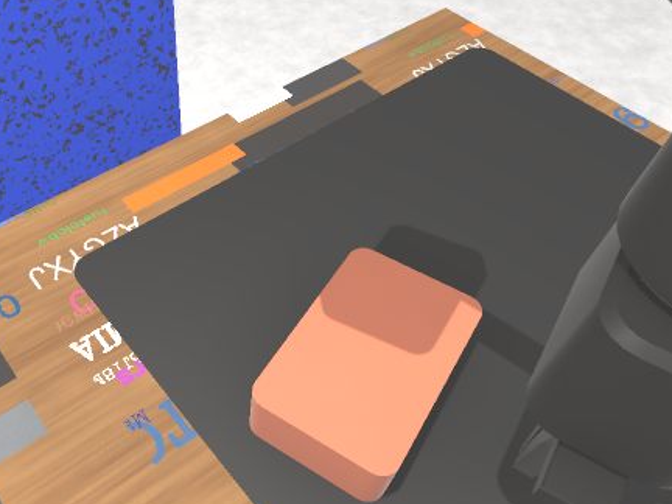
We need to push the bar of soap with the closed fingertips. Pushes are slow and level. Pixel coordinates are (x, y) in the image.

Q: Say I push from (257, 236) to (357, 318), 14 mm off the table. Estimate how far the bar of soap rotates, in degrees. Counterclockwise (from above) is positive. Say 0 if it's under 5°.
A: -9
